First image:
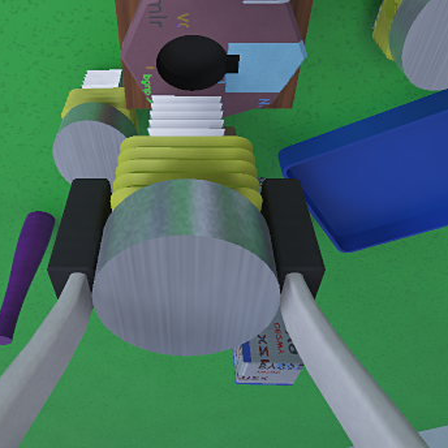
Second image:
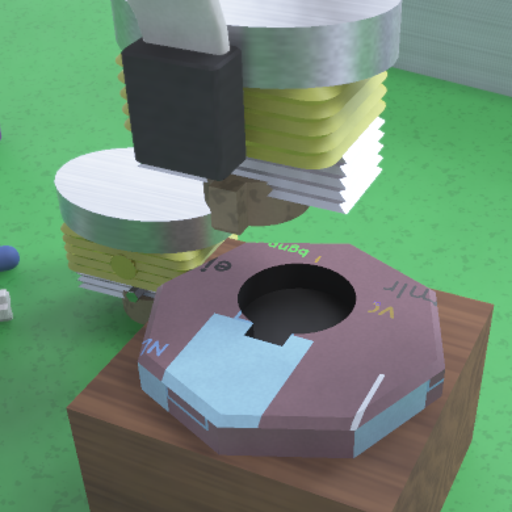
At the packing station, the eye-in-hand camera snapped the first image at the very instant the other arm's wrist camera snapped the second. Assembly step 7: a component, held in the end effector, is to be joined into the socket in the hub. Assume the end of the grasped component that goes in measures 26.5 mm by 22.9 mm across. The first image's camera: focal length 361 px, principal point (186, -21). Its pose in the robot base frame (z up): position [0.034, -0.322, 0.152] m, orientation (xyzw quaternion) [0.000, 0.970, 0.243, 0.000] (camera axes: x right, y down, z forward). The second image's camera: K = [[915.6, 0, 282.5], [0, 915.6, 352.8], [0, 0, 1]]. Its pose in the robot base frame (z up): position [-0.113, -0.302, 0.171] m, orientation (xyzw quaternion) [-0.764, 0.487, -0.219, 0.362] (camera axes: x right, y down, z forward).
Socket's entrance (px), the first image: (192, 64)
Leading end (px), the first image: (186, 132)
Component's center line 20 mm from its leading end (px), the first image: (186, 195)
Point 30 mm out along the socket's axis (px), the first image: (193, 136)
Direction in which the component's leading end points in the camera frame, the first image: [0.00, -0.47, 0.88]
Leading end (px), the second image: (259, 198)
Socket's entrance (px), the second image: (296, 297)
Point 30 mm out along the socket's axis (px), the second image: (295, 173)
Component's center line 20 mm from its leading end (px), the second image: (256, 107)
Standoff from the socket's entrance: 21.1 mm
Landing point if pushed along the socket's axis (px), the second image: (262, 281)
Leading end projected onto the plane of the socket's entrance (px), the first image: (186, 83)
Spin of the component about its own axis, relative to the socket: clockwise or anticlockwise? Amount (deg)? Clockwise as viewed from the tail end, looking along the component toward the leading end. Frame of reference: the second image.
0°
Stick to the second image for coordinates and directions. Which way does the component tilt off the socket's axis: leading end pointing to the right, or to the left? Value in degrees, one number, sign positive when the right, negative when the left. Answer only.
0
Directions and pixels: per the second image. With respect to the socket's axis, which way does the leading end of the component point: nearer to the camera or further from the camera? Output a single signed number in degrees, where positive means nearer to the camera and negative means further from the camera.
0
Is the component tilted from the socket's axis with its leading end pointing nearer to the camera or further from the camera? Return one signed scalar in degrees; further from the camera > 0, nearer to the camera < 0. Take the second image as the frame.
0
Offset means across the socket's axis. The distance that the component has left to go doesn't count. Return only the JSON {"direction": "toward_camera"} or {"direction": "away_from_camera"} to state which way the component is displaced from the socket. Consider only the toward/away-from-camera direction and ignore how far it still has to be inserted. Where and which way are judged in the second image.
{"direction": "away_from_camera"}
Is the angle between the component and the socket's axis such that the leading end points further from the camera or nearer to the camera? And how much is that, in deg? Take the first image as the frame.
0°
